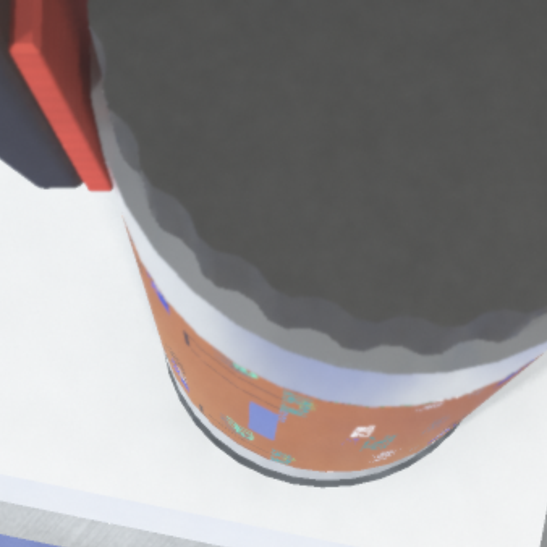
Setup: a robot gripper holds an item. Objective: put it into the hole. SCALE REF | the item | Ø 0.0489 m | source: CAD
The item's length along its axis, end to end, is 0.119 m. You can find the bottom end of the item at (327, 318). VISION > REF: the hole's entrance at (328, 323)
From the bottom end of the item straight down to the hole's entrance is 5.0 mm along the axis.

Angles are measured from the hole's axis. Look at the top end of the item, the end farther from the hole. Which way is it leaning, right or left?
Right

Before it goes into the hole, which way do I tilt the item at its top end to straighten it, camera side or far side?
Far side

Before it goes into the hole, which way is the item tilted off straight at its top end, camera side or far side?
Camera side

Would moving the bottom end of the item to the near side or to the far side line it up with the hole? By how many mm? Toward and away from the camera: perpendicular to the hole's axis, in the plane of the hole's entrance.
Far side, 1 mm

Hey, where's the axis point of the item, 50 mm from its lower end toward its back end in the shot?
(352, 237)

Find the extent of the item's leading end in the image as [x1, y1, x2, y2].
[176, 172, 475, 466]
